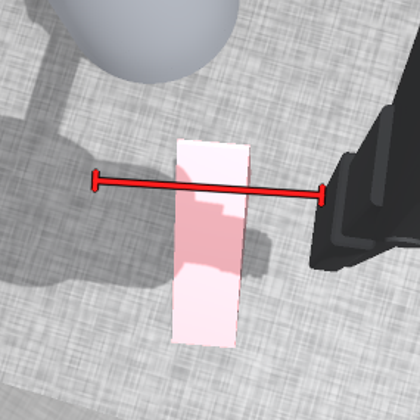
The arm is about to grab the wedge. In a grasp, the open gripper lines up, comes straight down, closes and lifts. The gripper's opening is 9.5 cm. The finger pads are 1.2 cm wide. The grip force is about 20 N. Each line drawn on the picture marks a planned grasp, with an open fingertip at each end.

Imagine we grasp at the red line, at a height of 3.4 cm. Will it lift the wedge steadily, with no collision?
Yes.
